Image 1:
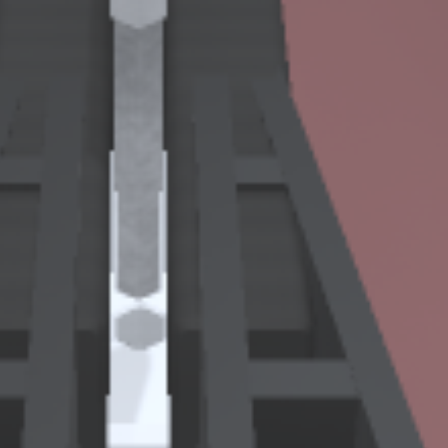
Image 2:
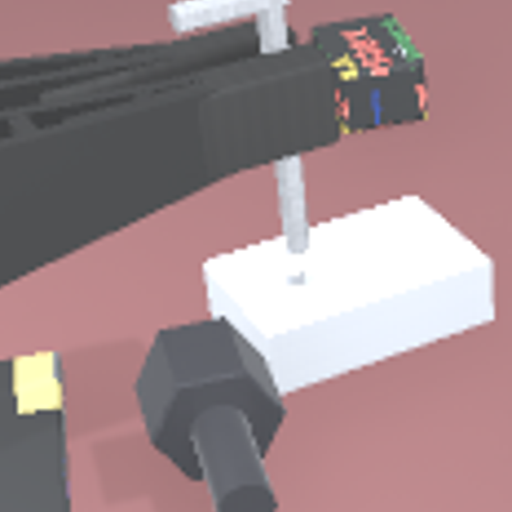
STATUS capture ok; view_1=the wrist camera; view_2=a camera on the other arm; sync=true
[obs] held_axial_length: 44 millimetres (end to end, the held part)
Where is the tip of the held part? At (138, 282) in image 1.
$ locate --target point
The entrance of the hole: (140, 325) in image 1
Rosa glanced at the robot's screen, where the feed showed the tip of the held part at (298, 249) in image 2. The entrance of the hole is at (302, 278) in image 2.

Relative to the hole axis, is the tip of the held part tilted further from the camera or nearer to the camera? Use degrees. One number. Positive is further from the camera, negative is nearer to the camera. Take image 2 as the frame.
0
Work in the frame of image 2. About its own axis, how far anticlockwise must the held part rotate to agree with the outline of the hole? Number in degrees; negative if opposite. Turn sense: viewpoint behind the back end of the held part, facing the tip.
0
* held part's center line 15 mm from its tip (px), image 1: (138, 152)
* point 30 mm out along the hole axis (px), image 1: (140, 59)
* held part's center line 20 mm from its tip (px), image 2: (284, 135)
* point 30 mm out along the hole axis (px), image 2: (282, 107)
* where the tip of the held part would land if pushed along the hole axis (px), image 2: (301, 277)
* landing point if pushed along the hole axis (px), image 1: (138, 326)
